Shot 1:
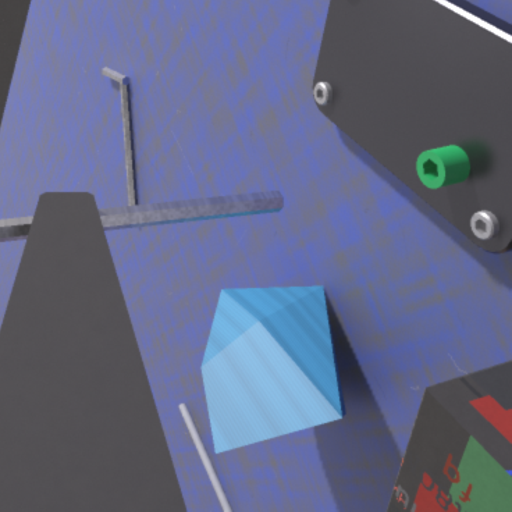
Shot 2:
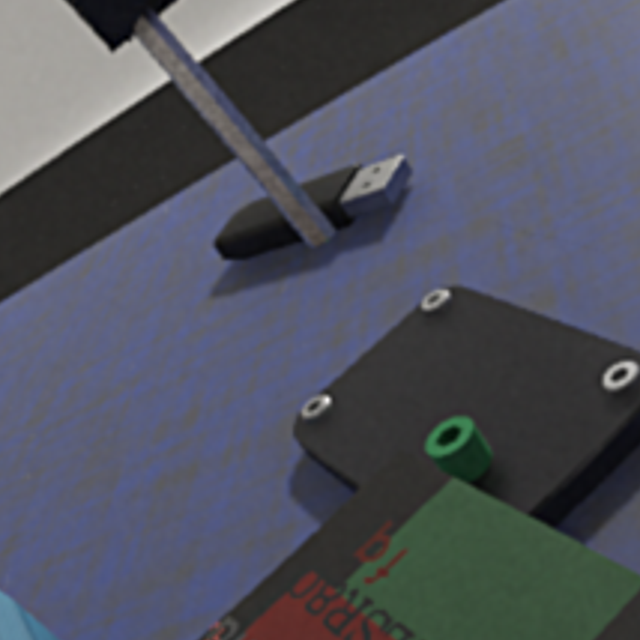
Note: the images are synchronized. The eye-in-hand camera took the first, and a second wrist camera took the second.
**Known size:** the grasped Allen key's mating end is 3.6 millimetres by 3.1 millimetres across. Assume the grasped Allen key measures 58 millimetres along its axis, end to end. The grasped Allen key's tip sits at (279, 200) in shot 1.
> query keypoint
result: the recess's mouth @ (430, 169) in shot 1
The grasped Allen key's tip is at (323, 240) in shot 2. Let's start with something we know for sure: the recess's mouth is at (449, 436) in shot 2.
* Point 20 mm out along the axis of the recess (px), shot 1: (333, 192)
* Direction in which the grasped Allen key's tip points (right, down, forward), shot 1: [0.99, -0.10, 0.12]
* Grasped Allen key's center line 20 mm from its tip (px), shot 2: (210, 102)
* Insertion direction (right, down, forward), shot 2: [0.62, 0.72, 0.33]
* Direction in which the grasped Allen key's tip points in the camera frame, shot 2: [0.65, 0.74, 0.16]
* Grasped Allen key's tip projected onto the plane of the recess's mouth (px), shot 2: (456, 431)
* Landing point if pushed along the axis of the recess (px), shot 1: (433, 165)
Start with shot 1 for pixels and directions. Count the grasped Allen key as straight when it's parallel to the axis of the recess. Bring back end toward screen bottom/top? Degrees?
Toward screen bottom, 6°
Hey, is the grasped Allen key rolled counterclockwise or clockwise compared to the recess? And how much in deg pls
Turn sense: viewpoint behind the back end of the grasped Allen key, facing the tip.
0°
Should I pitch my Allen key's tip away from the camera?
Yes.
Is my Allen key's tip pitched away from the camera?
No.
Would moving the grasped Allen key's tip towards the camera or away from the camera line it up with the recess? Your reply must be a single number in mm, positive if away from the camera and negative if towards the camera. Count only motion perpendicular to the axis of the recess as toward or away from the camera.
+1.0
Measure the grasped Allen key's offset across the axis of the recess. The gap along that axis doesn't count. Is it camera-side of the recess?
Yes.
